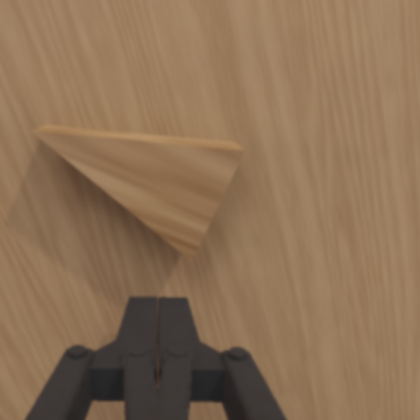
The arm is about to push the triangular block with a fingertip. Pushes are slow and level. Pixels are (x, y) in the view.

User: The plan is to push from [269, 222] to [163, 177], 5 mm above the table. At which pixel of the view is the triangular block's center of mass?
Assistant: [157, 177]

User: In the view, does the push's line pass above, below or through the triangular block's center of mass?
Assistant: Through it

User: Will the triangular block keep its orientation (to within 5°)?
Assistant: Yes.
